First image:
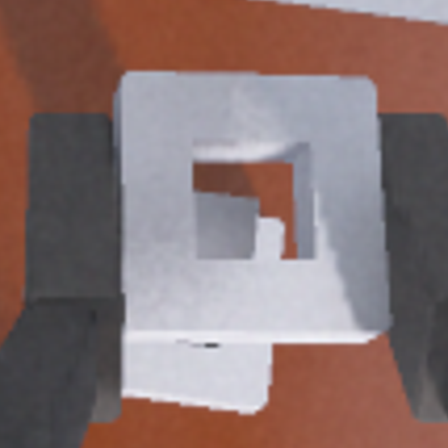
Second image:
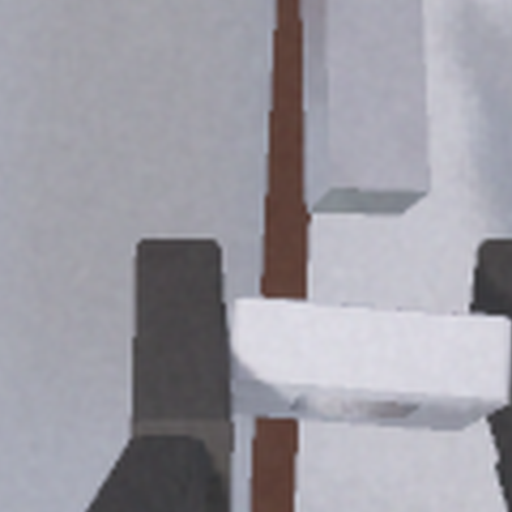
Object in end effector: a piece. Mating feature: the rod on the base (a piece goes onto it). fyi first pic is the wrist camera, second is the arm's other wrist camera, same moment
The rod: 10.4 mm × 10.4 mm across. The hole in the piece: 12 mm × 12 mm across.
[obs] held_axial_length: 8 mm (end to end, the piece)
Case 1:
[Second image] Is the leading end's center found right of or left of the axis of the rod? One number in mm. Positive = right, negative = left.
-1.5
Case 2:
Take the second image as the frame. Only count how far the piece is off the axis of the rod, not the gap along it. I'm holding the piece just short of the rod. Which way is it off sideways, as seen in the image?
Left.
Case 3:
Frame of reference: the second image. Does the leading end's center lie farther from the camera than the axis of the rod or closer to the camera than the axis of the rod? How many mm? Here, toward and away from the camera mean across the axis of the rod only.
1.1 mm closer
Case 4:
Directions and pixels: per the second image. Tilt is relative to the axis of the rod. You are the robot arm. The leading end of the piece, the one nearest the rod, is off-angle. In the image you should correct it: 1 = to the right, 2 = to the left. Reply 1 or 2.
2
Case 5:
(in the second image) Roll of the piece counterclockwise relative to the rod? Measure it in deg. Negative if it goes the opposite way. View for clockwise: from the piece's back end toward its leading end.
8
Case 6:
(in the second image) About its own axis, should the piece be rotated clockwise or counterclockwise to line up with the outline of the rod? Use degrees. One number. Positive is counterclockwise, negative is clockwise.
-8
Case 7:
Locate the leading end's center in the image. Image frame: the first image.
(238, 217)
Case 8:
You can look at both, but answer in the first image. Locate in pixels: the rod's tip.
(209, 237)
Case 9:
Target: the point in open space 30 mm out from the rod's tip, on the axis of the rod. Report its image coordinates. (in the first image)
(242, 166)
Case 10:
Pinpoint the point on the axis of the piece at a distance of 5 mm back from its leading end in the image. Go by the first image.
(248, 206)
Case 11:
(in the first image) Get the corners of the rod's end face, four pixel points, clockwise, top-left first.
(168, 187), (259, 199), (250, 289), (157, 276)
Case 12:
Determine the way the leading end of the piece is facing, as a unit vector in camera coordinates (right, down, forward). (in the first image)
[-0.08, 0.30, 0.95]
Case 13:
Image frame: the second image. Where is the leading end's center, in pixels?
(356, 330)
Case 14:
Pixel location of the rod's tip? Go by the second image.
(366, 202)
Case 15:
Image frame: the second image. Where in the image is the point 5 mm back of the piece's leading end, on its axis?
(354, 379)
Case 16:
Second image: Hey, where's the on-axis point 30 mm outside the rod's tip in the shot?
(376, 496)
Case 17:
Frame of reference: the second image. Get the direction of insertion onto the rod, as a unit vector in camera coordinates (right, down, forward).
[0.00, -0.97, 0.23]
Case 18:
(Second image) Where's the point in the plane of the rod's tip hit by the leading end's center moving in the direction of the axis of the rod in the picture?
(352, 200)
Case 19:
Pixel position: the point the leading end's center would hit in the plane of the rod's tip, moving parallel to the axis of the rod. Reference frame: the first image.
(223, 245)
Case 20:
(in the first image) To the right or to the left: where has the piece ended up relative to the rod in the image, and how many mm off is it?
To the right, 1.6 mm
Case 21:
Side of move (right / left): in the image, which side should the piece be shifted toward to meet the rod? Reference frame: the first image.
Left
